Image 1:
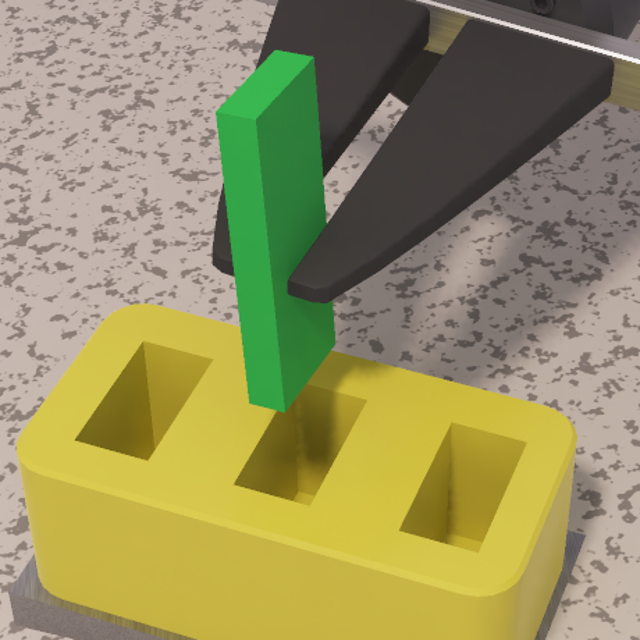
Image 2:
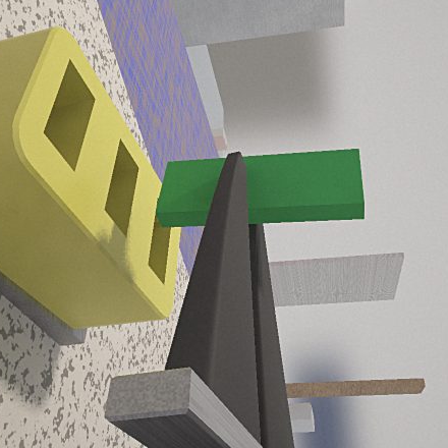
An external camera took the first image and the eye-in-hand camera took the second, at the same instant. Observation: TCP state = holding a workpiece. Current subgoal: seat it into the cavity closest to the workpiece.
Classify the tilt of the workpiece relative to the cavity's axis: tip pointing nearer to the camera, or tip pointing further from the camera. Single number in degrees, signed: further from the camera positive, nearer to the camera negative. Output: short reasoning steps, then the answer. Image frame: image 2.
If it were straight, the workpiece would be seen about 70° from end-on
It's seen about 71° from end-on
Its rear end leans 71 - 70 = 1° further from the camera, so its tip points nearer to the camera
Final answer: -1

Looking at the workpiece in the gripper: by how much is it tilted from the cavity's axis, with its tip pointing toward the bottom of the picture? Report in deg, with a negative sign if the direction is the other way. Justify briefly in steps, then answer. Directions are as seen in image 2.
Tip at (164, 193)
50 mm back along its center line: (331, 184)
If it were straight, that would be at (330, 166)
The difference has a component of 17.7 px toward the bottom of the picture
At about 3.52 px/mm, that's 17.7 / 3.52 = 5.0 mm
Its rear end leans asin(5.0 / 50) = 6° that way, so its tip points toward the top of the picture
Final answer: -6

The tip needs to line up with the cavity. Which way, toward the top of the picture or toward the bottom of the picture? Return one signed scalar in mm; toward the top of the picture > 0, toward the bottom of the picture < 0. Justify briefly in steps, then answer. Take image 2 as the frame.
Tip at (164, 193), cavity at (123, 186)
Gap along the axis ≈ 13.1 mm
Pushed straight in, it lands at (125, 200)
Its miss has a component of 13.5 px toward the bottom of the picture
Scale that way ≈ 3.23 px/mm
Offset = 13.5 / 3.23 = 4.2 mm
Final answer: +4.2

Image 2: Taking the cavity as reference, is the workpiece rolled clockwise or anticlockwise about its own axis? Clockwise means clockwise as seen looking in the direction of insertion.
clockwise
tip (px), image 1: (293, 373)
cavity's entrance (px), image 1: (302, 441)
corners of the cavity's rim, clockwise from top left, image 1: (294, 380), (367, 400), (309, 506), (233, 484)
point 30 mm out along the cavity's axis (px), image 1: (298, 316)
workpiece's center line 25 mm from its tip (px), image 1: (282, 257)
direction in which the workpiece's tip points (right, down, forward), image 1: [0.02, 0.78, 0.62]
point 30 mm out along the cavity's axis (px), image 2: (215, 171)
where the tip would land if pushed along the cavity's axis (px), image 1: (295, 425)

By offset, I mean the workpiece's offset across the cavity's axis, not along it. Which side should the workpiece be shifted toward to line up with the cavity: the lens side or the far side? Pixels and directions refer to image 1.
the lens side

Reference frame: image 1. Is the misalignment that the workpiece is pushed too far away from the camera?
Yes
